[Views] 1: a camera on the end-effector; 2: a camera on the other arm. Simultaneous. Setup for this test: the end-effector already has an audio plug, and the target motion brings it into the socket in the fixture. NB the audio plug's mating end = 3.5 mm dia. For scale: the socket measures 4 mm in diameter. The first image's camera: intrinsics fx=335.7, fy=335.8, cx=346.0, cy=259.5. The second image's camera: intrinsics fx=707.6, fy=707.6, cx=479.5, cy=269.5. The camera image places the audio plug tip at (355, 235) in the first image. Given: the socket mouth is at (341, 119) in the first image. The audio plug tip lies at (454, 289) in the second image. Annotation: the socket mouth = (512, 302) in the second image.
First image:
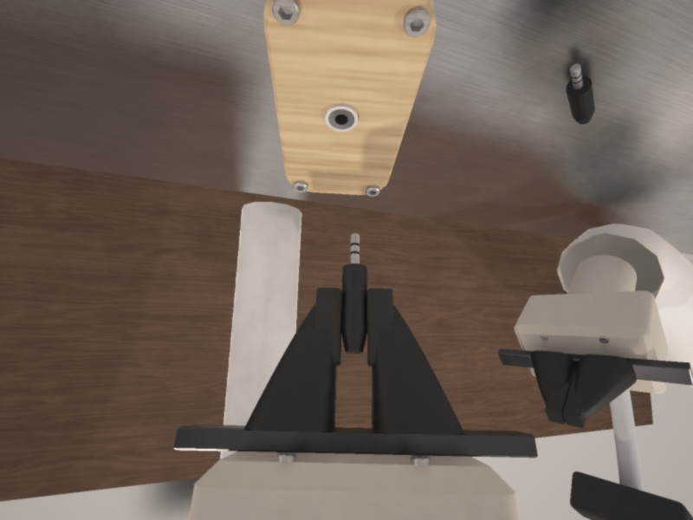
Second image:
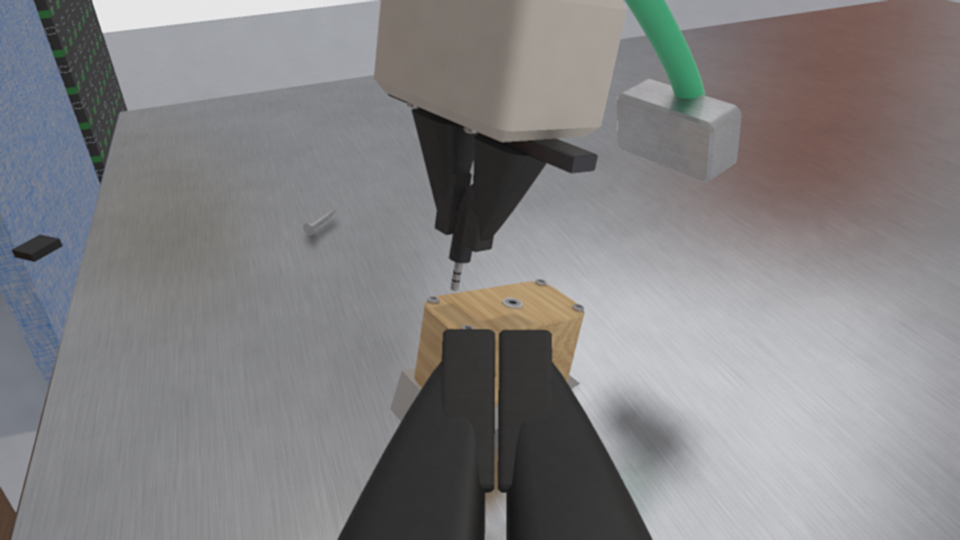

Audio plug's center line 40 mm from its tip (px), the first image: (354, 338)
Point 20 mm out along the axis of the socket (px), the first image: (339, 176)
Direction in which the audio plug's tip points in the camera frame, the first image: [0.02, -0.91, 0.40]
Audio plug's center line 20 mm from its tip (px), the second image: (462, 245)
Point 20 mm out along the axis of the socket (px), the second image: (520, 263)
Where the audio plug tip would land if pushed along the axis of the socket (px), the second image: (448, 324)
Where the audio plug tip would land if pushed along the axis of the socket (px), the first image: (355, 198)
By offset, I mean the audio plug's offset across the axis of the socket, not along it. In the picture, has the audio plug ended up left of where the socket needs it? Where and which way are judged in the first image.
No
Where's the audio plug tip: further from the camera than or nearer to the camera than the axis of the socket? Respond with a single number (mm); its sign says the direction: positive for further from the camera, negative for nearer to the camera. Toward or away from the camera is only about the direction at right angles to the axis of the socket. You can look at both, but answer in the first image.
+41.8
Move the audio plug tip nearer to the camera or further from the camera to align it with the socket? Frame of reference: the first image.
Nearer
